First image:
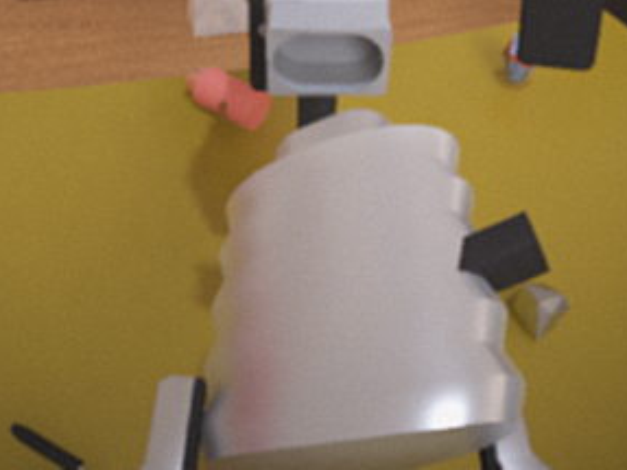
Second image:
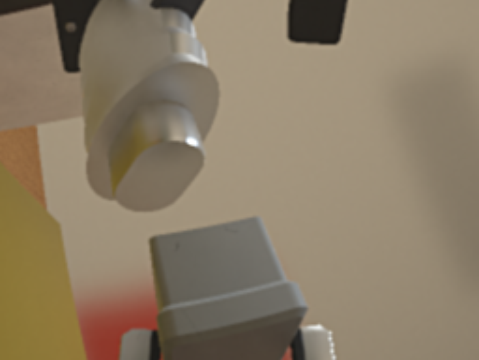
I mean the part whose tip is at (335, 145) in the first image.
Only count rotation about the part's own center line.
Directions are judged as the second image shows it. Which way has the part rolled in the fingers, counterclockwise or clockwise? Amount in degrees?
30° clockwise

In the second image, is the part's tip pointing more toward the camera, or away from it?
Toward
